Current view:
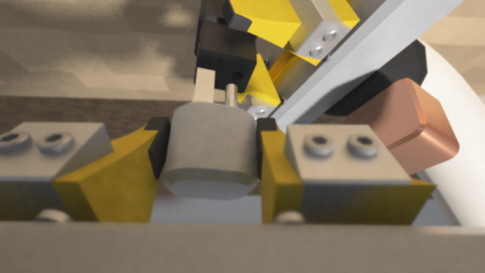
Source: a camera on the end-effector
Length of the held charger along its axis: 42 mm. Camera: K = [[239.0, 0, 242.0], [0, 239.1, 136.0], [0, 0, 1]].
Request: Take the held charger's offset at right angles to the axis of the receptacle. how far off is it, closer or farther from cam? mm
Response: closer, 3.8 mm

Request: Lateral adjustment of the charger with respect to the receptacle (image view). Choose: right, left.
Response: Right
